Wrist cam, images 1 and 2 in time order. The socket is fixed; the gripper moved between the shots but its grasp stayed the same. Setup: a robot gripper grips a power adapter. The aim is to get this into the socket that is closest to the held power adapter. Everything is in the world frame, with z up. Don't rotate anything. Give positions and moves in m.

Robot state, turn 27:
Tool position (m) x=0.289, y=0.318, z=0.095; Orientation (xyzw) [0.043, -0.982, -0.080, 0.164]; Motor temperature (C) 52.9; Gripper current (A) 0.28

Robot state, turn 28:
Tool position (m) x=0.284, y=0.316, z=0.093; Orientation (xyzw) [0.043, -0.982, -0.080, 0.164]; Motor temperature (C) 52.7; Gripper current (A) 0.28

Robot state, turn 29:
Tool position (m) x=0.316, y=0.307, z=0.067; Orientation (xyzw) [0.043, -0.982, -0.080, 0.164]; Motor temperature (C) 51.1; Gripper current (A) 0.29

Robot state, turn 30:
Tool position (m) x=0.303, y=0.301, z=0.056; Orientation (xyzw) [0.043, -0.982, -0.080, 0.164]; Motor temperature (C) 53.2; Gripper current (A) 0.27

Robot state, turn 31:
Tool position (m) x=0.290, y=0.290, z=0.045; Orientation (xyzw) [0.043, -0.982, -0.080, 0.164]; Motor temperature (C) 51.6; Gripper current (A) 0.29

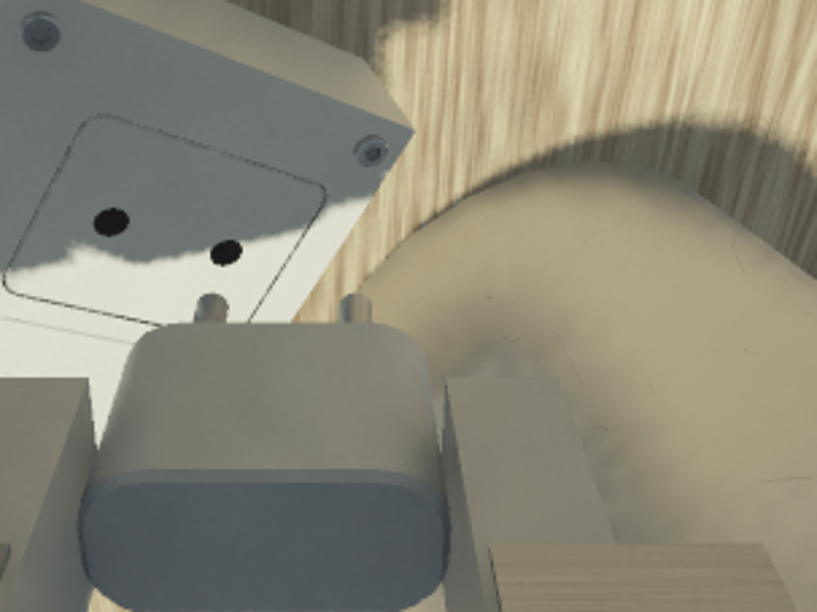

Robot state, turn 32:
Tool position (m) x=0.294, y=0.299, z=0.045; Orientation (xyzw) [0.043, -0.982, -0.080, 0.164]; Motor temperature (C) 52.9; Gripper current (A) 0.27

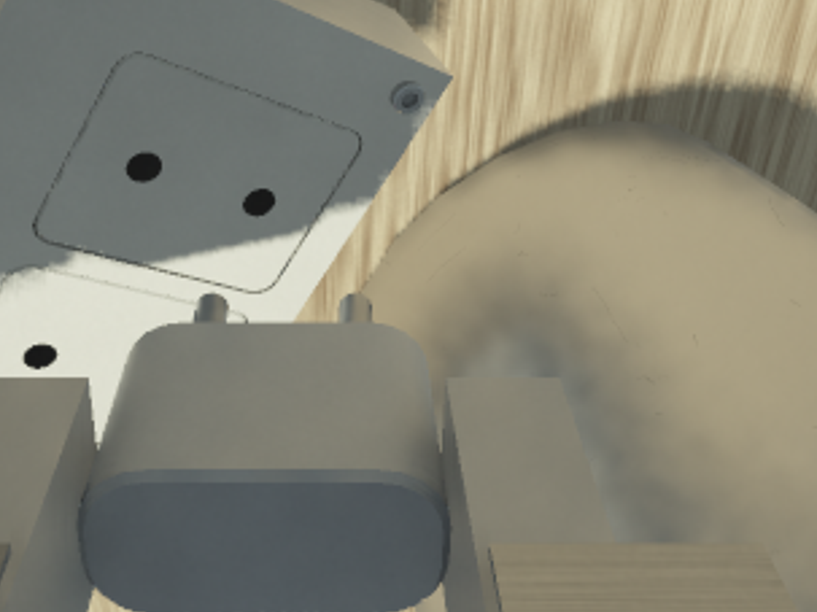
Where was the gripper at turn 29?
x=0.316, y=0.307, z=0.067
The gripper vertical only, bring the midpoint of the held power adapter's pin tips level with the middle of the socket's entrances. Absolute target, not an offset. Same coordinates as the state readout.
x=0.294, y=0.299, z=0.025
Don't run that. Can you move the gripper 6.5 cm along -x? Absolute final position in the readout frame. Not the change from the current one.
x=0.229, y=0.299, z=0.045
